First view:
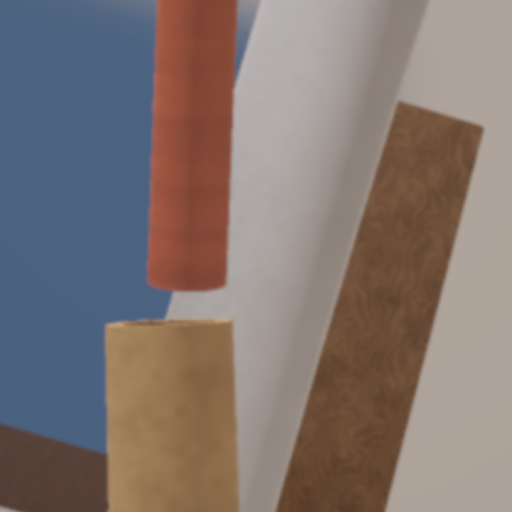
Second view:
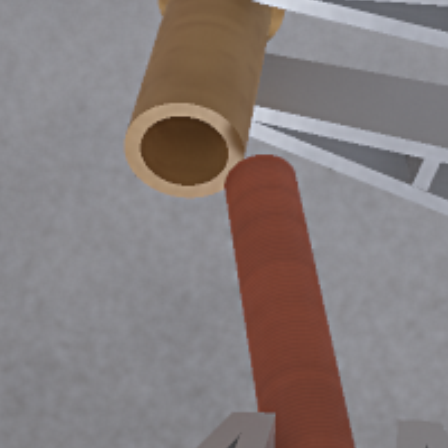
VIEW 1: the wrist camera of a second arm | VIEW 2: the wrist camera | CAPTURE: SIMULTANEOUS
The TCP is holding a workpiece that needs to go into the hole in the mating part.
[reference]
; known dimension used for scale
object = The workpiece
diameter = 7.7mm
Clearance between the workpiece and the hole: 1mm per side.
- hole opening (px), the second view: x=184, y=151
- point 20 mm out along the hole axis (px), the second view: x=151, y=283
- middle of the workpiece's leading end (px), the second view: x=260, y=182
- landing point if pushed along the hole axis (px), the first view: x=188, y=326
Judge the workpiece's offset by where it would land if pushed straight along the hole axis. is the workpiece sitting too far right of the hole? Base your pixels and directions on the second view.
yes
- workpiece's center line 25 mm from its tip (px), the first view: x=196, y=24
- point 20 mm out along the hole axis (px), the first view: x=163, y=129
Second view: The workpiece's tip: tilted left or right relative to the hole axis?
left
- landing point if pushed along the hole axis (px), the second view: x=264, y=157
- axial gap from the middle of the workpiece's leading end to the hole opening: 0.4 cm
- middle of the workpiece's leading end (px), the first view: x=187, y=282
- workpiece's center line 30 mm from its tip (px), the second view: x=300, y=400
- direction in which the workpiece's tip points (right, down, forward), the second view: [-0.22, -0.49, 0.85]
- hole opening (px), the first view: x=169, y=322
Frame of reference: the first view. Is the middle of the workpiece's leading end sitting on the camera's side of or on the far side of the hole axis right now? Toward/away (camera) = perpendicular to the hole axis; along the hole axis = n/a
camera's side
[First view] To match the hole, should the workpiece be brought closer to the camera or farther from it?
Farther
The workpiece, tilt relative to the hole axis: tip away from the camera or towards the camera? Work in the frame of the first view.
away
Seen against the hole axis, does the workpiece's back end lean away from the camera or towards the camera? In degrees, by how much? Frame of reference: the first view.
towards, 12.8 degrees
